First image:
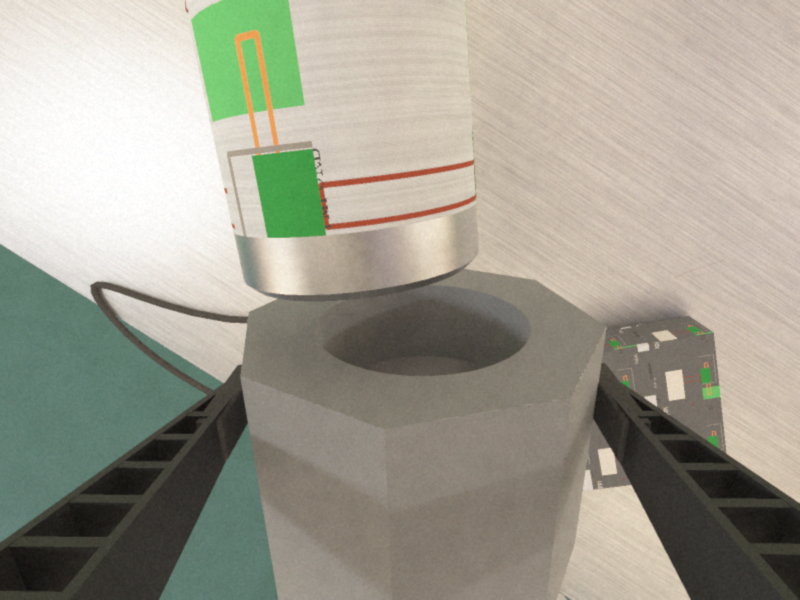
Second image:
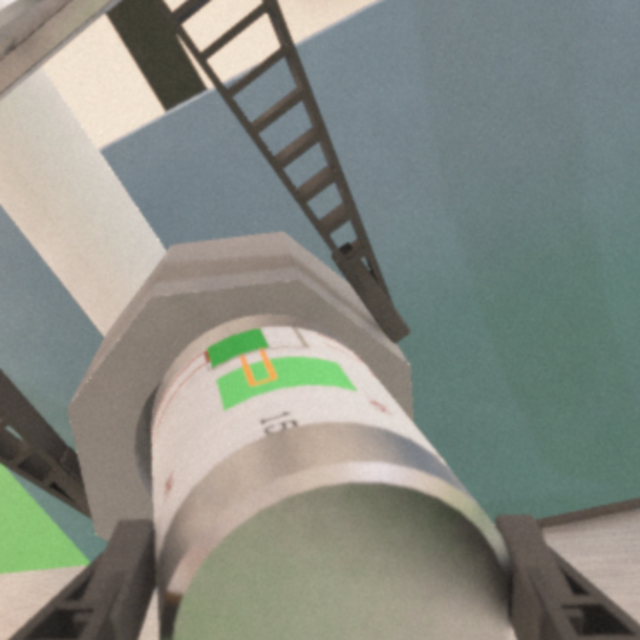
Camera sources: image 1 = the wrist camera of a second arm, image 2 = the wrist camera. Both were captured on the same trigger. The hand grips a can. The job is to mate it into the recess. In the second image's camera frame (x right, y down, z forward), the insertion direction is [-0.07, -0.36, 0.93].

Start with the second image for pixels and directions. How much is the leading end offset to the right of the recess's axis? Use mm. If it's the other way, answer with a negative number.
+6.8
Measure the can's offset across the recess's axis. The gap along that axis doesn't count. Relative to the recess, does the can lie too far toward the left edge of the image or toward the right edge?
It lies too far toward the right edge.
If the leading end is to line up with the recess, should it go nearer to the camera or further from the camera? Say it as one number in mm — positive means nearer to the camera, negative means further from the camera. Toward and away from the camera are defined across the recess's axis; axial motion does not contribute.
-14.8
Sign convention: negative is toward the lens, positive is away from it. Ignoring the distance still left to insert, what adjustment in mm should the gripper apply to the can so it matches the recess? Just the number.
14.8
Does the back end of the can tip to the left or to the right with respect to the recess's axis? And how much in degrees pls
right, 6.0 degrees
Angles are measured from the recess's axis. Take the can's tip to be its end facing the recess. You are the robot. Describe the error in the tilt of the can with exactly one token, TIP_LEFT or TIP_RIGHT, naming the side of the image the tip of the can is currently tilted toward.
TIP_LEFT
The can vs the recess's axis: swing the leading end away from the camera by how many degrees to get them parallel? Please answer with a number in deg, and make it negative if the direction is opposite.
+0.4
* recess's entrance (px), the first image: (422, 321)
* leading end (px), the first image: (363, 266)
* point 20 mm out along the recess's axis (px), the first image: (421, 249)
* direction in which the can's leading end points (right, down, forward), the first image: [0.11, 0.95, 0.31]
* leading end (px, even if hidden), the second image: (265, 422)
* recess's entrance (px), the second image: (240, 449)
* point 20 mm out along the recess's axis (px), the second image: (241, 481)
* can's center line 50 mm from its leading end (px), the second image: (302, 520)
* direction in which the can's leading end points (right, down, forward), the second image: [-0.17, -0.36, 0.92]
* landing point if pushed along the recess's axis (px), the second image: (263, 396)
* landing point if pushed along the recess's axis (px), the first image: (367, 335)
